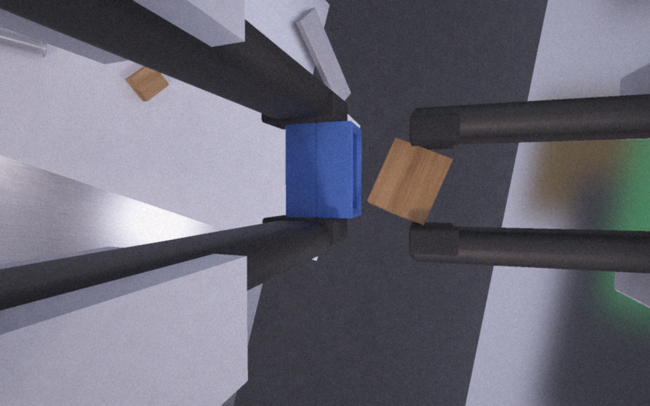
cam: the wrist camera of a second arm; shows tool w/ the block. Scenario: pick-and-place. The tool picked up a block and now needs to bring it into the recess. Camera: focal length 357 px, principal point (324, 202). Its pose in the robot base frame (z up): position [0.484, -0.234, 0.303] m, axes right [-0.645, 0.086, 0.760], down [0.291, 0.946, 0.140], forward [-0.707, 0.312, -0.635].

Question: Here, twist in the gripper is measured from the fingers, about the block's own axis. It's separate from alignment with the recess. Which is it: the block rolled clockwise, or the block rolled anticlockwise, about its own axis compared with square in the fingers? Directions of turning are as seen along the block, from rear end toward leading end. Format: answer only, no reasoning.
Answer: Clockwise
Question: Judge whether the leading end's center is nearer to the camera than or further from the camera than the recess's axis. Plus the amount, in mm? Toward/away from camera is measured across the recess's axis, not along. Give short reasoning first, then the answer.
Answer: Leading end at (382, 171), recess at (357, 171)
Gap along the axis ≈ 7.2 mm
Pushed straight in, it lands at (363, 171)
Its miss has a component of 5.7 px further from the camera
Scale that way ≈ 0.54 px/mm
Offset = 5.7 / 0.54 = 10.6 mm
Answer: Further, 10.6 mm
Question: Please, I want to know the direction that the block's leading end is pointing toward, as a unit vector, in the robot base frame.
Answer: [0.28, -0.38, -0.88]
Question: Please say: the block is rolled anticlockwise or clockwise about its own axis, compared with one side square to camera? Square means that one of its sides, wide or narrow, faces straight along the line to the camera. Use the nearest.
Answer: Clockwise
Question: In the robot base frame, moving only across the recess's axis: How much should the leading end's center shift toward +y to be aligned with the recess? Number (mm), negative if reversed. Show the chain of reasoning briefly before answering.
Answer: Move toward the bottom of the picture ≈ -0.3 mm, along [0.22, 0.97, 0.10]
Move further from the camera ≈ -10.4 mm, along [-0.89, 0.24, -0.40]
y: -0.3 × 0.97 + -10.4 × 0.24 = -2.8 mm
Answer: -2.8
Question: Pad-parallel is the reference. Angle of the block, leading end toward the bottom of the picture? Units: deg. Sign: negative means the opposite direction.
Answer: -23
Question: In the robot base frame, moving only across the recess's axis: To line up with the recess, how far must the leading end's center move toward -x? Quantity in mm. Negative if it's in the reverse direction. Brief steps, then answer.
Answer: Move toward the bottom of the picture ≈ -0.3 mm, along [0.22, 0.97, 0.10]
Move further from the camera ≈ -10.4 mm, along [-0.89, 0.24, -0.40]
x: -0.3 × 0.22 + -10.4 × -0.89 = 9.2 mm
Answer: -9.2
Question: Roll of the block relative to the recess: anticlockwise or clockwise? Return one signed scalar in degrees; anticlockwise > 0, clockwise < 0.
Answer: -8
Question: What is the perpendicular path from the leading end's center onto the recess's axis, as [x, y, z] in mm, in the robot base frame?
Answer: [9.2, -2.8, 4.1]
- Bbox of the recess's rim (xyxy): [353, 130, 360, 210]
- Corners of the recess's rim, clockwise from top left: (353, 130), (360, 135), (360, 208), (353, 210)
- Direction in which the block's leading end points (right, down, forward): [-0.89, -0.40, 0.24]
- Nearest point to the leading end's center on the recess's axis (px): (377, 170)
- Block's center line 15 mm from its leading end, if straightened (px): (423, 170)
